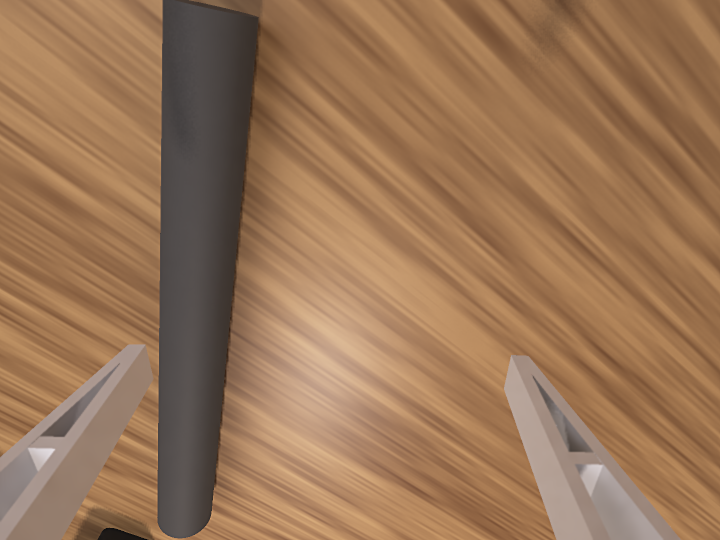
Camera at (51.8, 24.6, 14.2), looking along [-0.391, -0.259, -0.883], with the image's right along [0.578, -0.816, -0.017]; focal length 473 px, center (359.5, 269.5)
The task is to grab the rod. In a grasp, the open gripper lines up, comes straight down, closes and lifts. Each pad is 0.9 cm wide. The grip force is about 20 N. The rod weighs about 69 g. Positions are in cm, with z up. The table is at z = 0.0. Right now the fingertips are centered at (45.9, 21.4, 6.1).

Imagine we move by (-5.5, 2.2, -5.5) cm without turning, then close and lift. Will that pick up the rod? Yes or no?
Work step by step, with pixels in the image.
Open fingertips: (91, 333) and (311, 340)
Their height above the table: 0.6 cm
Way in: clear.
The fingers overlap it by 1.6 cm from their tips.
Width at the pads: 2.3 cm
Once gripped, the pads press on it about 10° from head-on.
Weight: about 69 g
Center of mass: (194, 331), 0.6 cm horizontally from the middle of where it's gripped
The pads can hold that.
Answer: Yes

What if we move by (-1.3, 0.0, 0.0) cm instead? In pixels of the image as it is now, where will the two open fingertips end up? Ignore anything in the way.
(124, 397) and (465, 407)
